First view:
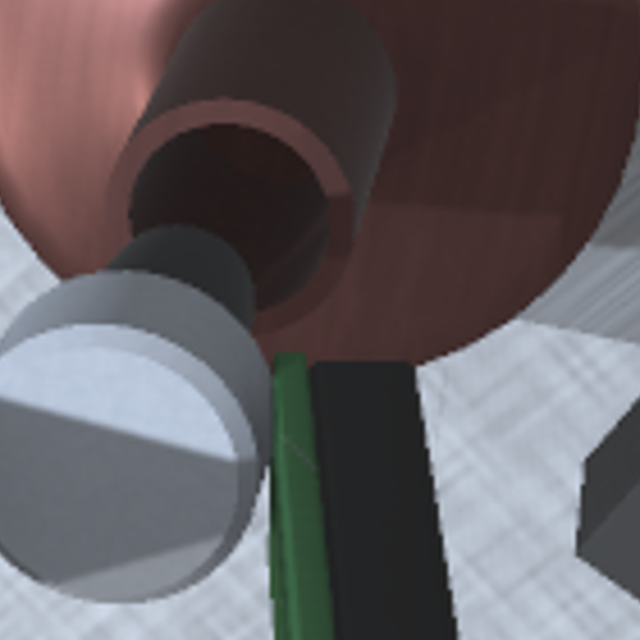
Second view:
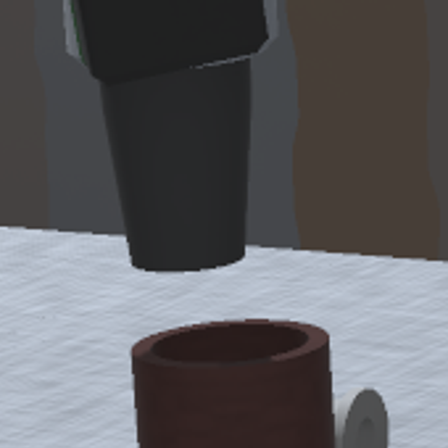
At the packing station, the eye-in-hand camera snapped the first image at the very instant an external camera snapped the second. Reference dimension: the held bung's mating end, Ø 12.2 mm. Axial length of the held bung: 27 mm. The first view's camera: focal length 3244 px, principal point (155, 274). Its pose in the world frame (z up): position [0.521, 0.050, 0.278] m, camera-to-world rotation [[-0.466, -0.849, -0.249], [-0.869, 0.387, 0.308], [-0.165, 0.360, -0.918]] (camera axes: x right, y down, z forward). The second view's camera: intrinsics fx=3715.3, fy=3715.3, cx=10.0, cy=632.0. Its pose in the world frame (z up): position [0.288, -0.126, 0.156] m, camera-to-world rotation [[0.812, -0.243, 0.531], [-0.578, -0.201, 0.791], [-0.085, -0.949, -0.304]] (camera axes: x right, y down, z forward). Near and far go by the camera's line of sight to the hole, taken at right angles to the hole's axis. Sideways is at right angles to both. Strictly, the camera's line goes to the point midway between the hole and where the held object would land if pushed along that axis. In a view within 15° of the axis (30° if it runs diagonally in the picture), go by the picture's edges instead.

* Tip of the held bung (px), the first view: (180, 294)
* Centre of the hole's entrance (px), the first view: (228, 219)
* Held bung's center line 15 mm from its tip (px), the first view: (140, 388)
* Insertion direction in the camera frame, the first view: [0.16, -0.36, 0.92]
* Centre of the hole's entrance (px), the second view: (229, 343)
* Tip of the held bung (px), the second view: (188, 259)
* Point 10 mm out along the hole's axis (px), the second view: (221, 223)
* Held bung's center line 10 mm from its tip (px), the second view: (179, 138)
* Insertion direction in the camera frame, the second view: [0.09, 0.95, 0.30]
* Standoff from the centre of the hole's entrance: 6.9 mm
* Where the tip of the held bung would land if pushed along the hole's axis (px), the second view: (194, 341)
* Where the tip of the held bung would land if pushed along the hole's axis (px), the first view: (197, 255)
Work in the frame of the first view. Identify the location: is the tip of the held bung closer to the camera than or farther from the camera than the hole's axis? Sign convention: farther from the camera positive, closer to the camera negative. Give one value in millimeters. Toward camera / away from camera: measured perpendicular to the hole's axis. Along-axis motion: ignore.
3.2
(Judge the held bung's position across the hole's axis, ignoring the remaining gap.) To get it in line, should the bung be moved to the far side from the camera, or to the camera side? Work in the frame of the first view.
To the camera side, 3.2 mm.
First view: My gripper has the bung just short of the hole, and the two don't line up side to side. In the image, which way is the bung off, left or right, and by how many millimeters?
Left, 1.0 mm
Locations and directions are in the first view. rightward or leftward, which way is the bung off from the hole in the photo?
leftward
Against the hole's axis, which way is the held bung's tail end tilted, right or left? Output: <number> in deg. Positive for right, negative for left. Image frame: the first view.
0
